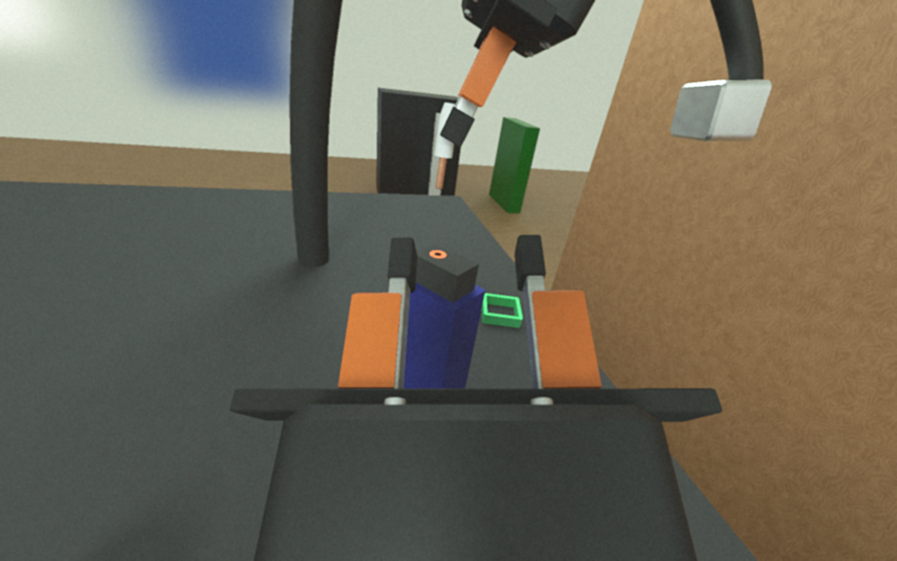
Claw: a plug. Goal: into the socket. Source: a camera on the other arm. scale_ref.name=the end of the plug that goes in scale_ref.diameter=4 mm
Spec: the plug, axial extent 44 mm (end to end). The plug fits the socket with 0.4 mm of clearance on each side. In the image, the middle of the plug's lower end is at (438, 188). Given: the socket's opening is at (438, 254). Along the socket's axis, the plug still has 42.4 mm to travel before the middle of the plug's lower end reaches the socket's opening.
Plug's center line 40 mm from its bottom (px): (449, 112)
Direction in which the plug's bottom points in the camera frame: [-0.16, 0.88, 0.45]
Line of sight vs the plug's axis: 78°
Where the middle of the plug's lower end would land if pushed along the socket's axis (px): (431, 253)
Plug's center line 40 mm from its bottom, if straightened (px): (446, 112)

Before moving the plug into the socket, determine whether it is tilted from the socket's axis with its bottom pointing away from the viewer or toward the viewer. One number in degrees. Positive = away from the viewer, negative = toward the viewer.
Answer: -5

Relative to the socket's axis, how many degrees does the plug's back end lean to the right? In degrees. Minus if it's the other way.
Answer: 2

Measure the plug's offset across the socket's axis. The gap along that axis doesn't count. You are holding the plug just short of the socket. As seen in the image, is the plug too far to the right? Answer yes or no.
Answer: No

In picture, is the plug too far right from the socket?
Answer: No
